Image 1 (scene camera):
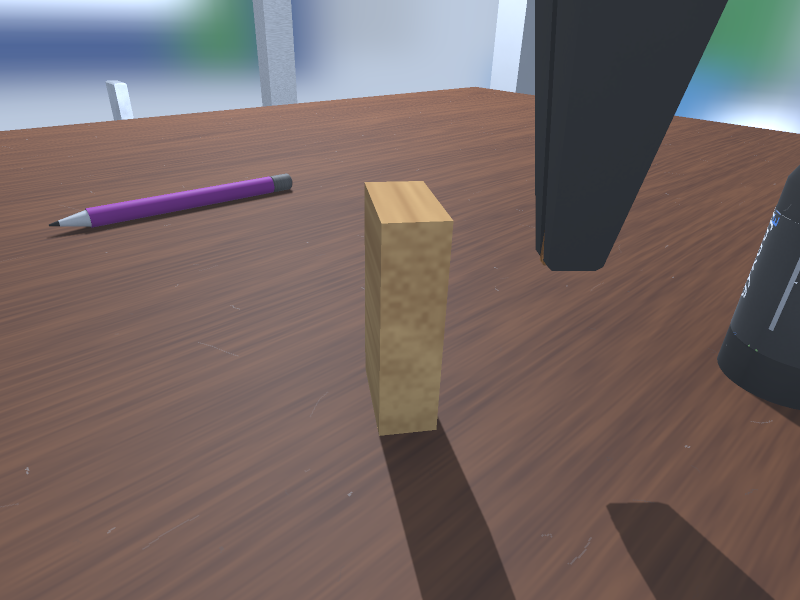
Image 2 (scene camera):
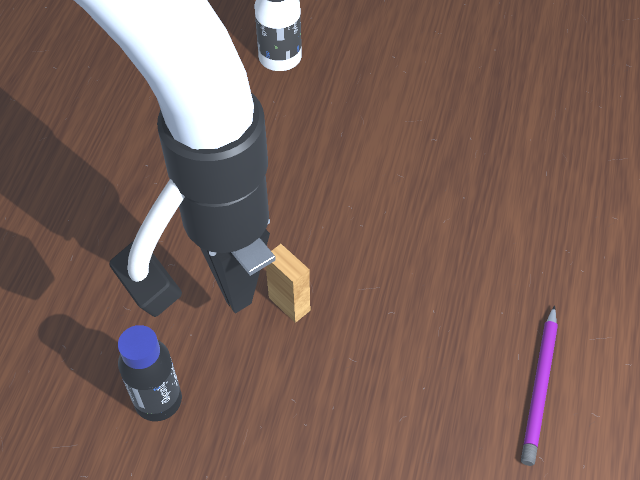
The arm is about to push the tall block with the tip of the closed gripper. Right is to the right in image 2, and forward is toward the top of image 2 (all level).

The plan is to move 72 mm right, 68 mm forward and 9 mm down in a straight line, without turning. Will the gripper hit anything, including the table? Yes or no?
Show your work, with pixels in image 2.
Path of the gripper's tip: (239, 304) to (328, 240)
Height above the table: 48 mm to 39 mm
After 28 mm, a finger hits the tall block at (267, 257).
Answer: Yes
